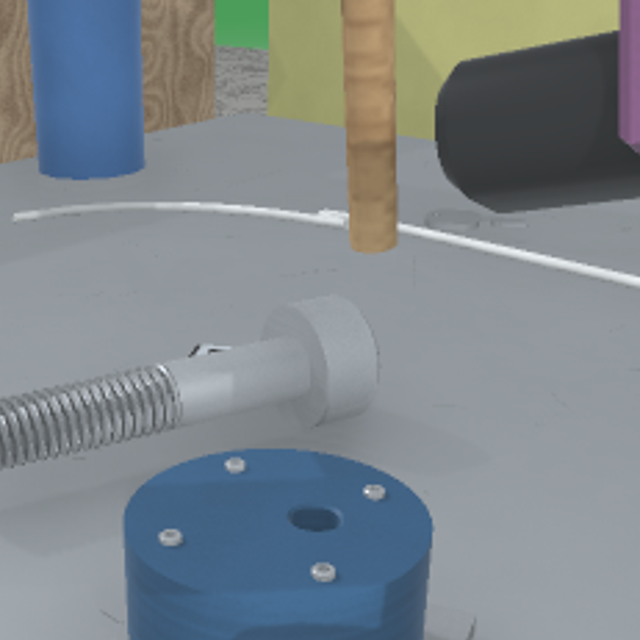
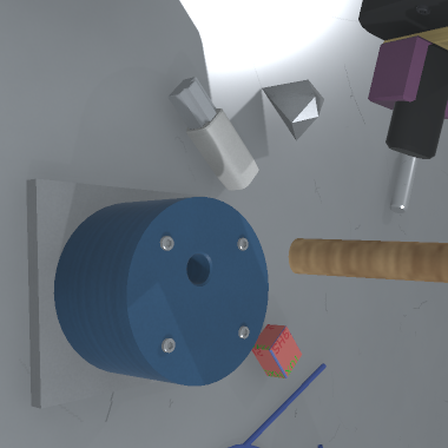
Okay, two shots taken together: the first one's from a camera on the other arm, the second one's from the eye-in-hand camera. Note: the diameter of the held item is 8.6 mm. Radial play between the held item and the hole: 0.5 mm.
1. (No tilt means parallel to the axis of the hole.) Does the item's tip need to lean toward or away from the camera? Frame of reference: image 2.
It needs to lean away from the camera.

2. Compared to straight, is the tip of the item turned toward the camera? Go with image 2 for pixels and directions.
Yes

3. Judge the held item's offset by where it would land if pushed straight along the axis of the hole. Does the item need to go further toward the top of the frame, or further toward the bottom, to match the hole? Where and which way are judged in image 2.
Further toward the bottom

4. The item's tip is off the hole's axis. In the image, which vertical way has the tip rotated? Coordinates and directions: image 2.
Up

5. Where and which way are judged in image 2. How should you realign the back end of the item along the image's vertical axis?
Tilt it up

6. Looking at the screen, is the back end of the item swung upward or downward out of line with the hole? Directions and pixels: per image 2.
downward

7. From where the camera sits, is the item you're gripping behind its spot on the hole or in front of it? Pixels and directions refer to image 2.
In front
